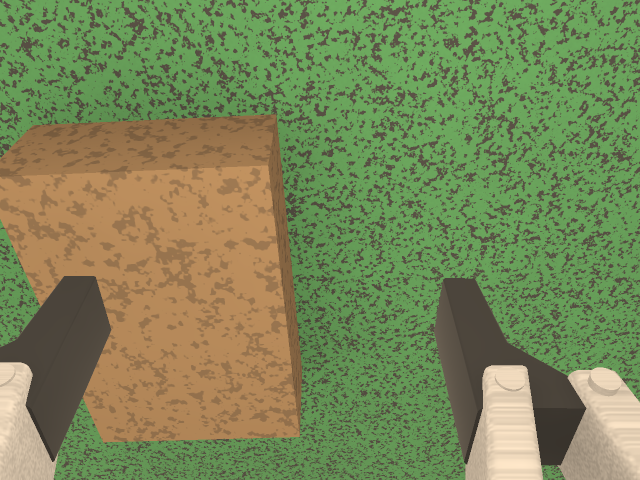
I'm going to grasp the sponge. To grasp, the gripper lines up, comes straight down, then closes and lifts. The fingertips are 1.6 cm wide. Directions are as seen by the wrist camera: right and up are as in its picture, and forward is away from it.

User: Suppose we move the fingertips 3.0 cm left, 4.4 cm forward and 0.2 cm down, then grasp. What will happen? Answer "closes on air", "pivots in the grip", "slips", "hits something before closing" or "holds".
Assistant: holds

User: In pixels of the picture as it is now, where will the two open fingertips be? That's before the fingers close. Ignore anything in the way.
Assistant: (58, 293) and (302, 295)

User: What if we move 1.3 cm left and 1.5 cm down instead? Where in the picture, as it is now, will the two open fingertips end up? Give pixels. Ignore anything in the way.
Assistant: (42, 377) and (376, 379)
